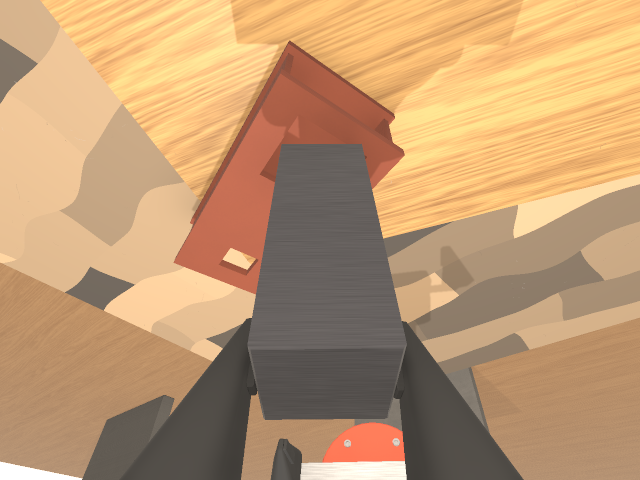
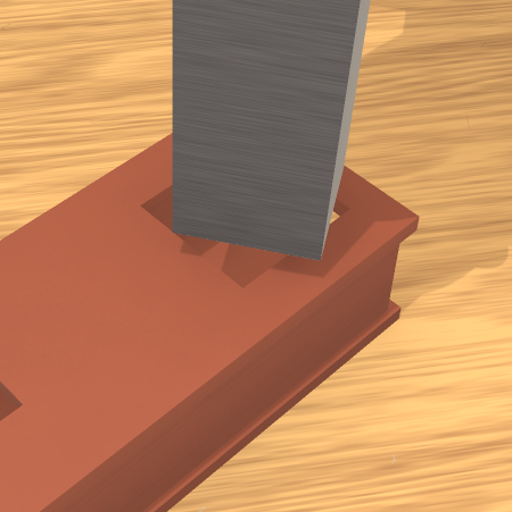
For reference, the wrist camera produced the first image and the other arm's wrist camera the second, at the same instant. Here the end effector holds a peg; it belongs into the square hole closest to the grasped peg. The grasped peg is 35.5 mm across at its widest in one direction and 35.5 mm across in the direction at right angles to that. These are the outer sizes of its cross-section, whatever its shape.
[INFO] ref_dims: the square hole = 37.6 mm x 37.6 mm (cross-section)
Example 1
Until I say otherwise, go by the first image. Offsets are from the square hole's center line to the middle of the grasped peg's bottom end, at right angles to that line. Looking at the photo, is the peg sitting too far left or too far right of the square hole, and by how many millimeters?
Too far right, 4.8 mm
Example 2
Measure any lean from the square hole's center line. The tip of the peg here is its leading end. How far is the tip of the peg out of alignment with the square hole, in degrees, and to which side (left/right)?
1.6 degrees, left
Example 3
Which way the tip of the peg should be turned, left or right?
It should be turned to the right.
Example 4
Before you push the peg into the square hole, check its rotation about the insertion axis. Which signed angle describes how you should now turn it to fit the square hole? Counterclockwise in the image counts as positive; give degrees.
-33.6°
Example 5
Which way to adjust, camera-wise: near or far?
Near.
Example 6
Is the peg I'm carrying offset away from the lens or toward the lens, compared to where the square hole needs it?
It's offset away from the lens.
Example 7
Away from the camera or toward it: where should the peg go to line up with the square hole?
Toward it
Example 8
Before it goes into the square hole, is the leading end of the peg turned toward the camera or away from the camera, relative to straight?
away
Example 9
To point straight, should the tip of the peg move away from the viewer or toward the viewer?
toward
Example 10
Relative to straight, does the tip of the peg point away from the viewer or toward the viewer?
away
